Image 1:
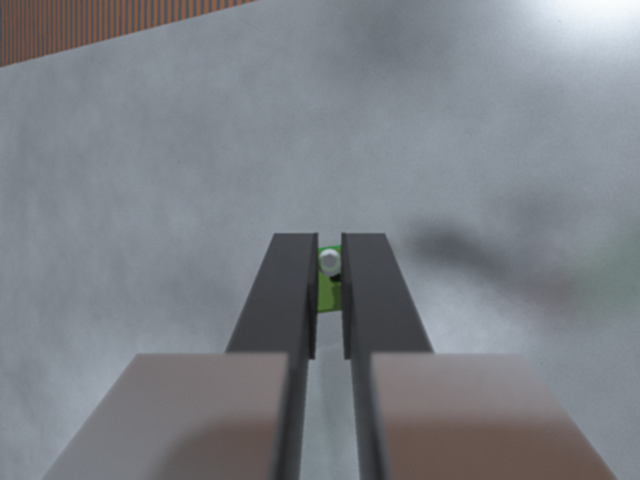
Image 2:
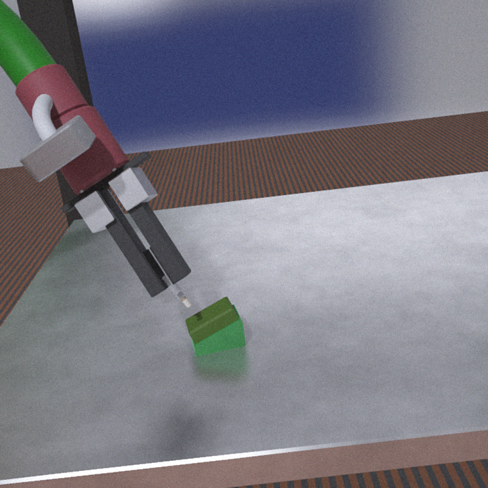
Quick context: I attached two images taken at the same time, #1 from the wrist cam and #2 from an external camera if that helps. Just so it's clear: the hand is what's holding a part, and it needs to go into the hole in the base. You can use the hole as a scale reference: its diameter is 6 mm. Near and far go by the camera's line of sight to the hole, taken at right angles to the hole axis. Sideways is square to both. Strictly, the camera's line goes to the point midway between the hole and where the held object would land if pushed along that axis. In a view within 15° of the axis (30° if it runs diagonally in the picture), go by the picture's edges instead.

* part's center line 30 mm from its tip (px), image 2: (169, 281)
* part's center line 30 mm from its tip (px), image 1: (329, 263)
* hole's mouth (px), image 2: (200, 318)
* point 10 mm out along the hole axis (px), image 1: (333, 280)
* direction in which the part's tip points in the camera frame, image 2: [0.54, 0.75, 0.38]
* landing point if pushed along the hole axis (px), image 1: (334, 256)
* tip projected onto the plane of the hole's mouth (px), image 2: (200, 324)
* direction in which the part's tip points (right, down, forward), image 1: [0.00, 0.02, 1.00]
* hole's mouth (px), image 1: (335, 278)

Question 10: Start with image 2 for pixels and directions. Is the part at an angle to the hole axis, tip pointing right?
yes

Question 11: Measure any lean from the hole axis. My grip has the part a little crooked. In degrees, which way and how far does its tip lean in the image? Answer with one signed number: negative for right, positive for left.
-6°

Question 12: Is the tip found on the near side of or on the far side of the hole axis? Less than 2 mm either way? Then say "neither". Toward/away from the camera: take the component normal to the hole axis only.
near side

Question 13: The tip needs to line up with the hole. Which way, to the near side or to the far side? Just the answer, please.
far side
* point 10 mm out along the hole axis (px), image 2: (194, 310)
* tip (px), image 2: (189, 305)
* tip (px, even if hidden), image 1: (329, 258)
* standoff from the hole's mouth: 23 mm
